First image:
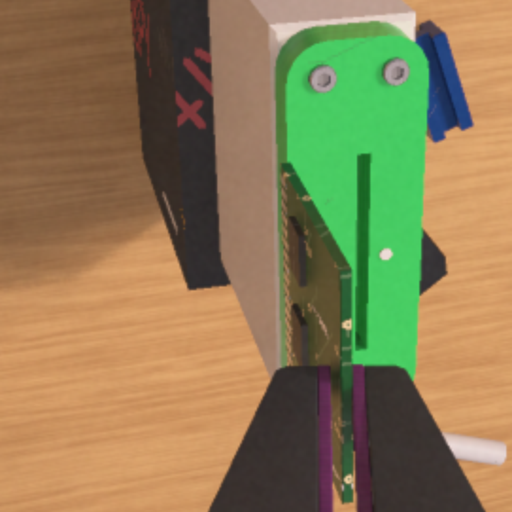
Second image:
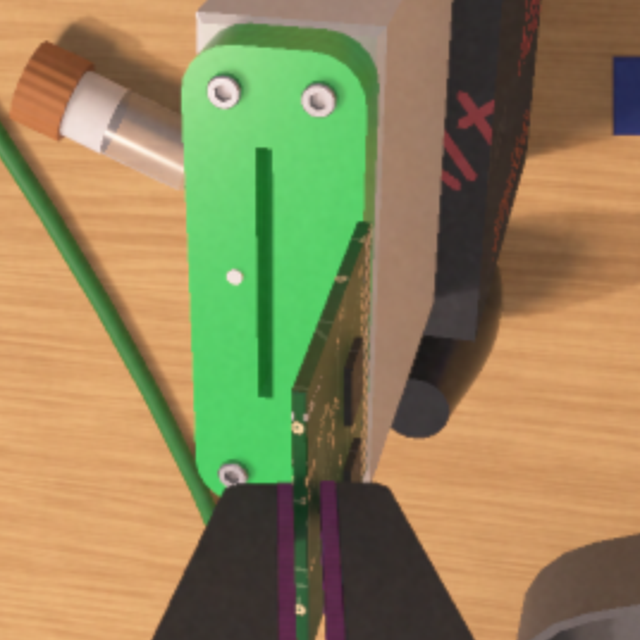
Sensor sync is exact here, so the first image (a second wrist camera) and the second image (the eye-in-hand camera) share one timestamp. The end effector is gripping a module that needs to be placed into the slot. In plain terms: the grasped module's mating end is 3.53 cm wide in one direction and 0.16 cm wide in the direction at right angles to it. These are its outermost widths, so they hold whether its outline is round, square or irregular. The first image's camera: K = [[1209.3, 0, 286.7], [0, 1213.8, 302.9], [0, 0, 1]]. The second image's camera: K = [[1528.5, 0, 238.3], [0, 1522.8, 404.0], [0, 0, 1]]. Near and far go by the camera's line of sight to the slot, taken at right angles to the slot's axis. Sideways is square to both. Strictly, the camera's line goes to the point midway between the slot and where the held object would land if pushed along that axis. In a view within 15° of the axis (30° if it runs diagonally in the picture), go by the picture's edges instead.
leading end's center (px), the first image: (288, 269)
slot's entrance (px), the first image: (362, 256)
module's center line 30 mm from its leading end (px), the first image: (336, 370)
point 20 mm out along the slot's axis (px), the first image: (400, 316)
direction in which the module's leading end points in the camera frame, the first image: [-0.21, -0.47, 0.86]
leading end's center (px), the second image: (362, 350)
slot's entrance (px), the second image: (264, 279)
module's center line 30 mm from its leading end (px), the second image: (311, 500)
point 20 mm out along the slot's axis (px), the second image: (221, 360)
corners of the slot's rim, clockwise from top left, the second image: (255, 146), (272, 148), (273, 399), (258, 396)
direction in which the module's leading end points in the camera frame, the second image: [0.24, -0.56, 0.79]
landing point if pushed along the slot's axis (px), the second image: (375, 318)
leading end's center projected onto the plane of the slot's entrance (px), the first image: (276, 246)

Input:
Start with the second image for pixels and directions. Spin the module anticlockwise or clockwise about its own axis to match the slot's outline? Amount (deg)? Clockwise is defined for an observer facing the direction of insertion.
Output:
clockwise, 1°
